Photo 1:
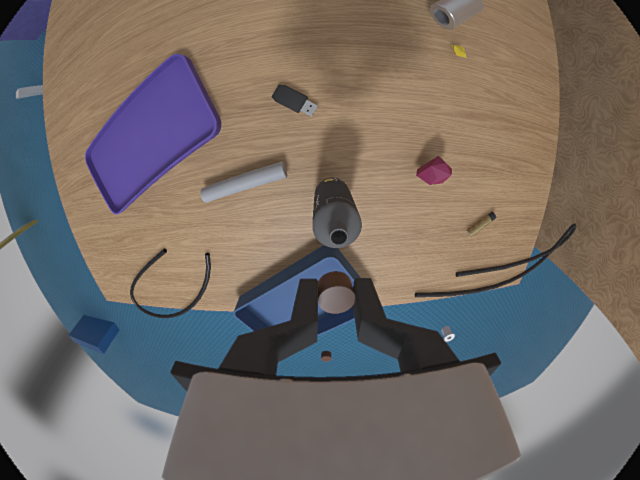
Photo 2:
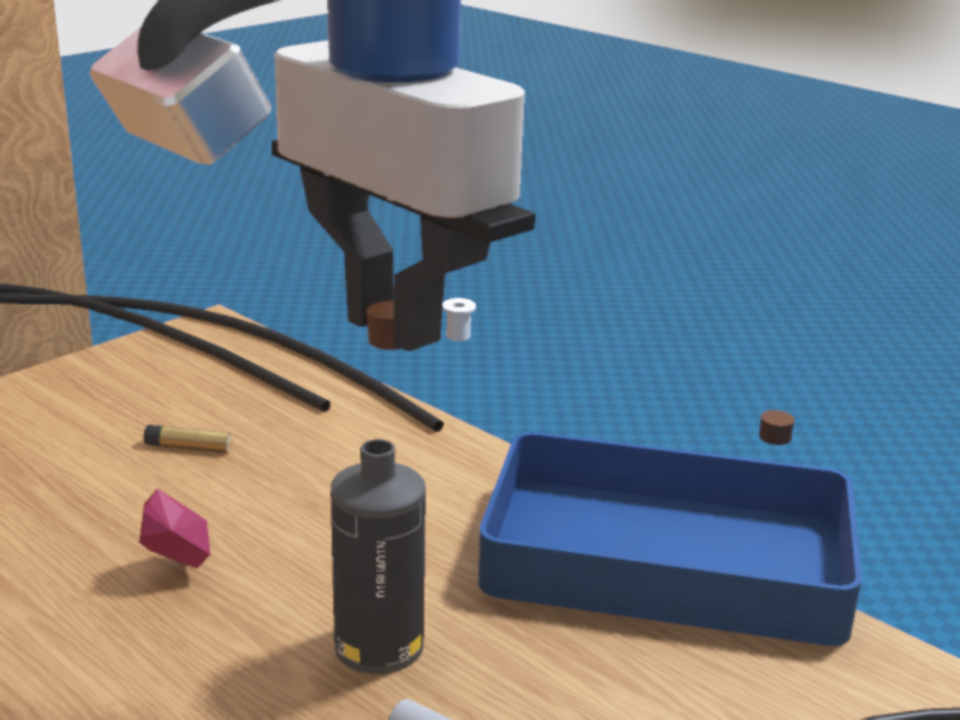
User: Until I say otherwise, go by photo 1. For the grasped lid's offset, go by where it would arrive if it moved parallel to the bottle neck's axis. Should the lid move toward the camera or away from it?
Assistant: toward
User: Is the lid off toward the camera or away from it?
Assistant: away
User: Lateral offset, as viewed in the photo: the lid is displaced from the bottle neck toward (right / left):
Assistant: Left
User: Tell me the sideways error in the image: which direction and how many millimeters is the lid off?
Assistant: Left, 5.6 mm
